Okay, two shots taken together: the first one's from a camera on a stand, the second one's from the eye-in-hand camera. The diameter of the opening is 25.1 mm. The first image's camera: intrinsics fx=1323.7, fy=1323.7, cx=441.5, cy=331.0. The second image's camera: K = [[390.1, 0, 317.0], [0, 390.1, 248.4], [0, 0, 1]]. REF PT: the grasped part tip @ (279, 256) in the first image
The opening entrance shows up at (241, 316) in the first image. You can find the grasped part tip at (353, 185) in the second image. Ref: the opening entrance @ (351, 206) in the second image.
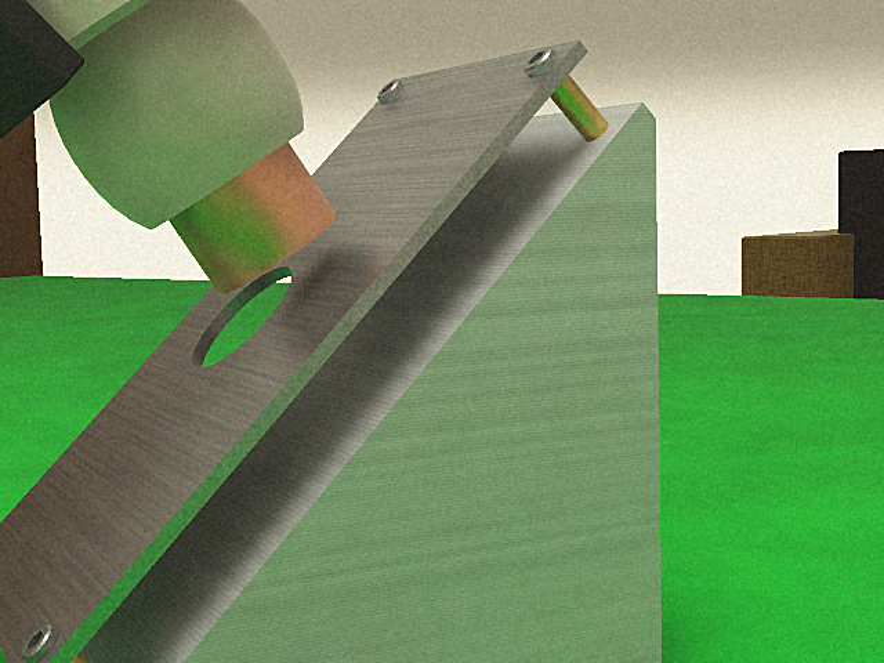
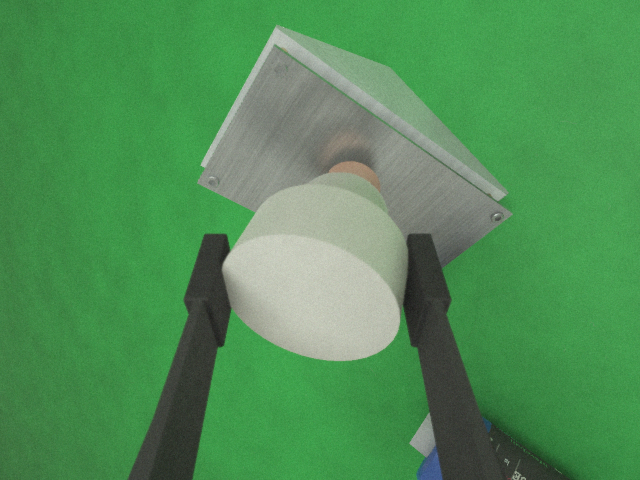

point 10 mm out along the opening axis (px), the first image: (203, 279)
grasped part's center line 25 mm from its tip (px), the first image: (197, 135)
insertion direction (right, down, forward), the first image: [0.64, 0.66, 0.39]
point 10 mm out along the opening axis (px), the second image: (352, 219)
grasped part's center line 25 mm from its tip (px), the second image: (340, 218)
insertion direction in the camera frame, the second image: [0.00, -0.69, 0.73]
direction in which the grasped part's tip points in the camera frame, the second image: [0.27, -0.65, 0.71]
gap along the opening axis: 6 mm
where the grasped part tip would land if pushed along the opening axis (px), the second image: (352, 177)
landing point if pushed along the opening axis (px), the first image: (302, 279)
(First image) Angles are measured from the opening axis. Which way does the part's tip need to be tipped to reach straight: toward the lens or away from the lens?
Away from the lens, by 11°.
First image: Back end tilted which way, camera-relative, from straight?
Away from the camera.
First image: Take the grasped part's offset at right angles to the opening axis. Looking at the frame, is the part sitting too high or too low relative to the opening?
Too high
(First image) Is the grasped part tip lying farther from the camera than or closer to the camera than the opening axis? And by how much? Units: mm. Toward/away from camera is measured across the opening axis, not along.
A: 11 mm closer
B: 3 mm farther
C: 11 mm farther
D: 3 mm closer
A
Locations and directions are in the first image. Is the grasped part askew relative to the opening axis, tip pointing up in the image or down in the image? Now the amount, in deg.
11° down
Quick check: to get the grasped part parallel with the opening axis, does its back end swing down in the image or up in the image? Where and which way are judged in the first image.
down
